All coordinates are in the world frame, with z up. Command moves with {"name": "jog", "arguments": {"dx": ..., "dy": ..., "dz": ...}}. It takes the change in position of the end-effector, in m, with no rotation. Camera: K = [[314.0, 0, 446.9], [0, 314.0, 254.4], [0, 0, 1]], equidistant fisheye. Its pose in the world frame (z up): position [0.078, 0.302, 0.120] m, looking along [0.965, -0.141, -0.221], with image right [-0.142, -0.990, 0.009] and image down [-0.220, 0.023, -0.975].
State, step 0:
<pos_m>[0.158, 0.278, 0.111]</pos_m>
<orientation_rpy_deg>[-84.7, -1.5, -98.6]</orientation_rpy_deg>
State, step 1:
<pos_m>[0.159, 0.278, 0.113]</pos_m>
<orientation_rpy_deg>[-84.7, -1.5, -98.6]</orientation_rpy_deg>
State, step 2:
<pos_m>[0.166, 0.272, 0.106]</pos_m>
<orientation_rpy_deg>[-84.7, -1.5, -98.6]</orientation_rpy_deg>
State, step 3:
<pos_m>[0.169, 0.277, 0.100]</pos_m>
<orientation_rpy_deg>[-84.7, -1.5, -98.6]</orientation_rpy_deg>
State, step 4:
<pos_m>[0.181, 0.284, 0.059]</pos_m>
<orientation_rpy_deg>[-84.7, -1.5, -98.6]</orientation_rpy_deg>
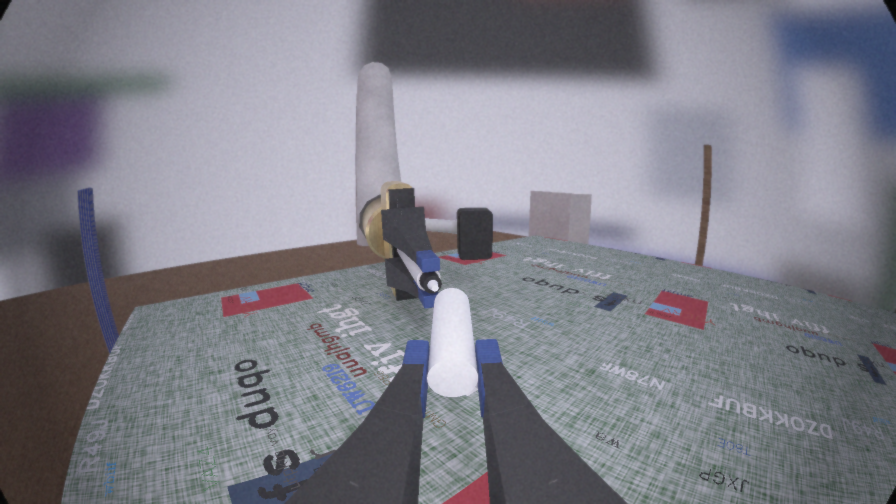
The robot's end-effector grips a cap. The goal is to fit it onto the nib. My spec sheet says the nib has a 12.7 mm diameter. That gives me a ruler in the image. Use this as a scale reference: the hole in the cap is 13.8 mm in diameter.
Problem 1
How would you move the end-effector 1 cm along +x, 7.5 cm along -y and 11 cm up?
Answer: {"name": "jog", "arguments": {"dx": 0.010, "dy": -0.075, "dz": 0.110}}
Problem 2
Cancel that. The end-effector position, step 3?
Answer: [0.169, 0.277, 0.100]
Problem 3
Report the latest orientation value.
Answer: [-84.7, -1.5, -98.6]
